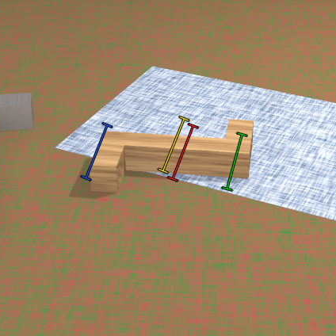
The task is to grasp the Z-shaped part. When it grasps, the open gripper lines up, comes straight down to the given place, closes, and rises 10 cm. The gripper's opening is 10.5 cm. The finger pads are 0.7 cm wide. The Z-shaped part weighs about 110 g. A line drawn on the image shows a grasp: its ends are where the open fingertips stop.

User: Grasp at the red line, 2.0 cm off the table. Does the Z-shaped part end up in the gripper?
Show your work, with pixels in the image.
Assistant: Open fingertips: (172, 178) and (193, 125)
Way in: clear.
The fingers overlap it by 1.0 cm from their tips.
Width at the pads: 2.5 cm
Once gripped, the pads press on it head-on.
Weight: about 110 g
Center of mass: (175, 154), 0.8 cm horizontally from the middle of where it's gripped
The pads can hold that.
Answer: Yes.
